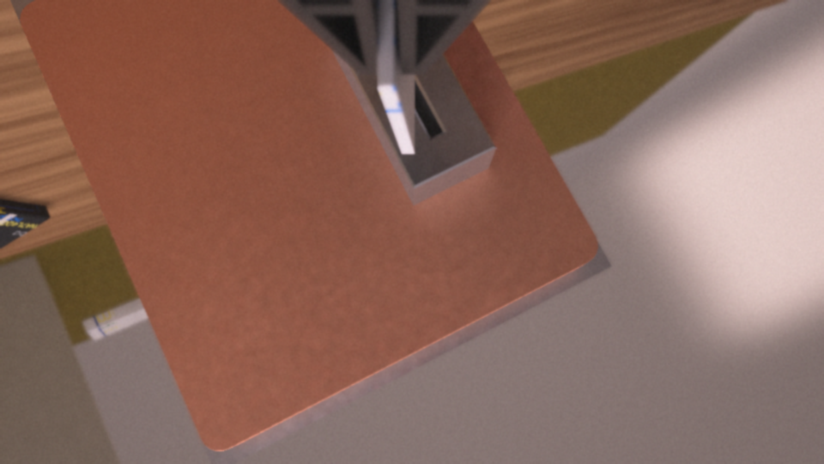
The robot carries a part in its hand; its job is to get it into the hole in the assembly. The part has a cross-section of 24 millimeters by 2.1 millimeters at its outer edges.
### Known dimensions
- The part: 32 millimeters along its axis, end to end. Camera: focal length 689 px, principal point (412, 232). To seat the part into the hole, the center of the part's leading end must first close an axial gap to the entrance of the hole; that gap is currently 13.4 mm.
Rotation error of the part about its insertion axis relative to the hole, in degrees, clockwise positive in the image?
+27
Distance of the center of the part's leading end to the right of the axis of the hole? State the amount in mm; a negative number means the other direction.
0
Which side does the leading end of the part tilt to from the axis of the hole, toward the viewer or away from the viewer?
away
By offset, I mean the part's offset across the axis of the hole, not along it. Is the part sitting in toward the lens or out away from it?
in
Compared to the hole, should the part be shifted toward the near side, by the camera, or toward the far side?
Toward the far side, 7 mm.
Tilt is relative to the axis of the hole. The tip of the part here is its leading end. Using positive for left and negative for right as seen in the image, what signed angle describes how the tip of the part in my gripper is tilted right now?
-5°
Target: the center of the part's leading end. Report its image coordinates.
(408, 85)
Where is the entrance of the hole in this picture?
(407, 79)
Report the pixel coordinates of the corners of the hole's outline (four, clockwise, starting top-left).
(372, 29), (384, 23), (443, 130), (430, 136)
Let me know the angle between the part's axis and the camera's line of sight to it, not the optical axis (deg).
21 degrees
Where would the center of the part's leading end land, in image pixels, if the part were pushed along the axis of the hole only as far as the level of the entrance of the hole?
(408, 113)
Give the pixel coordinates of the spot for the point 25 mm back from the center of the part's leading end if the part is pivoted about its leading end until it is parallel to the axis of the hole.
(407, 10)
